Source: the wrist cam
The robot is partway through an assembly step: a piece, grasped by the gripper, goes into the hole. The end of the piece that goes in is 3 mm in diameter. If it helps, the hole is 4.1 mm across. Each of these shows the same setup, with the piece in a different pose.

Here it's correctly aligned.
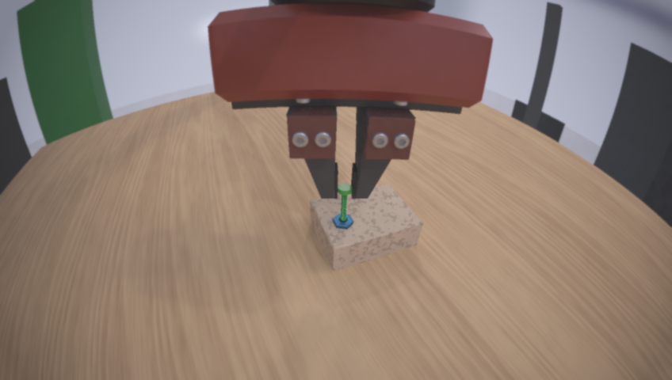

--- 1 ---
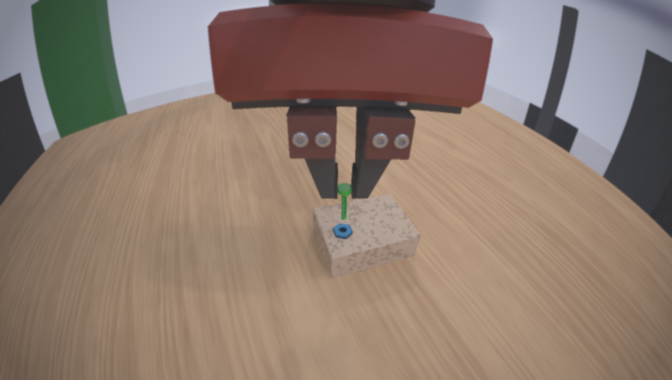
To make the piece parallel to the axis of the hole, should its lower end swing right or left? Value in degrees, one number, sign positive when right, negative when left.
-1

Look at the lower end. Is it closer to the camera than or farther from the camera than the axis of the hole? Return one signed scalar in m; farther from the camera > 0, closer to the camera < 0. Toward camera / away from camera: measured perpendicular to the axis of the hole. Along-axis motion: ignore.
0.0003
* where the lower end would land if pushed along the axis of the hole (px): (343, 229)
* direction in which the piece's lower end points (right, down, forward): [0.00, 0.78, 0.62]

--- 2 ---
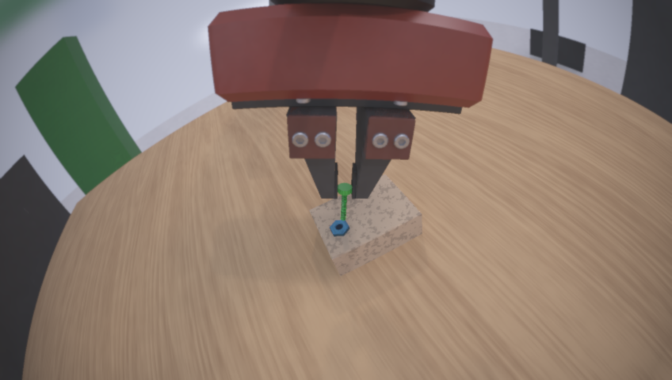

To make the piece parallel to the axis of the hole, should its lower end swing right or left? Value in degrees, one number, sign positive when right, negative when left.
17

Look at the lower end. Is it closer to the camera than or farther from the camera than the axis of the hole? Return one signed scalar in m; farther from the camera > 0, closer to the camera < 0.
0.0000
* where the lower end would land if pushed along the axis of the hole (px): (345, 224)
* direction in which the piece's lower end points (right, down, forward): [-0.02, 0.81, 0.59]
